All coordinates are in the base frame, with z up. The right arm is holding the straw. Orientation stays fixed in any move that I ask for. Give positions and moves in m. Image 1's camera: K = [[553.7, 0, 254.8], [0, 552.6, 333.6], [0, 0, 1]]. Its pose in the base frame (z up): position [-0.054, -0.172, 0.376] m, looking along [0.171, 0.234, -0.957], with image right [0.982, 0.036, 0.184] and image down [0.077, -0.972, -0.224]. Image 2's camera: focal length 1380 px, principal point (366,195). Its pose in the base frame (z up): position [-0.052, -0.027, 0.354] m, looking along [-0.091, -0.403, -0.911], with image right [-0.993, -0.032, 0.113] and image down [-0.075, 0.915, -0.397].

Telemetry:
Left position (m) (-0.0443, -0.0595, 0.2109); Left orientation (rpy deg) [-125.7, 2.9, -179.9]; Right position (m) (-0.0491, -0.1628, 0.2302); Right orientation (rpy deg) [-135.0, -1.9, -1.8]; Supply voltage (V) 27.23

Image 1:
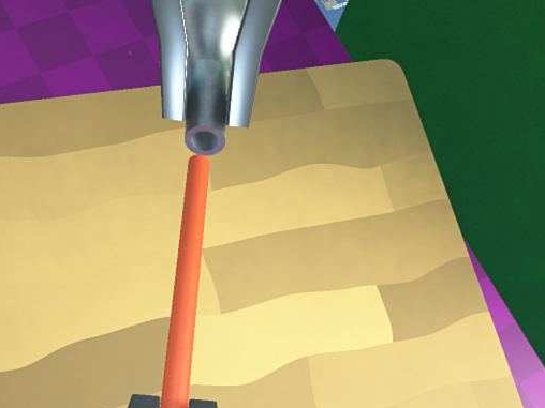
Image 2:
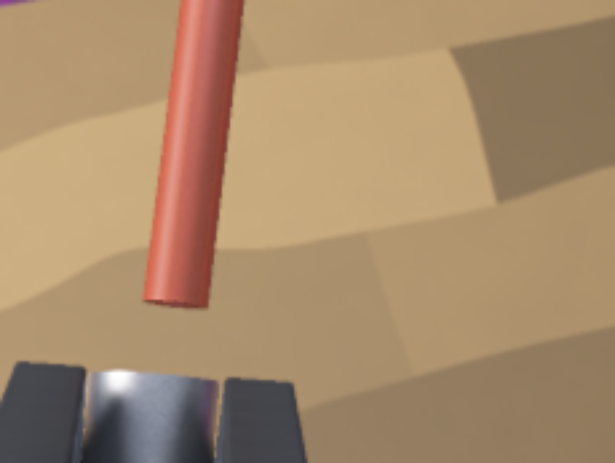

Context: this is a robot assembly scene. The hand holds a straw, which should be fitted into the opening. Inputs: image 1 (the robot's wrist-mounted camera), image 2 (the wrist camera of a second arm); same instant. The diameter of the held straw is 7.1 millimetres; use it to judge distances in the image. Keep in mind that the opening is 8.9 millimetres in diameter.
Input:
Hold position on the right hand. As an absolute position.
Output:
(-0.0491, -0.1628, 0.2302)
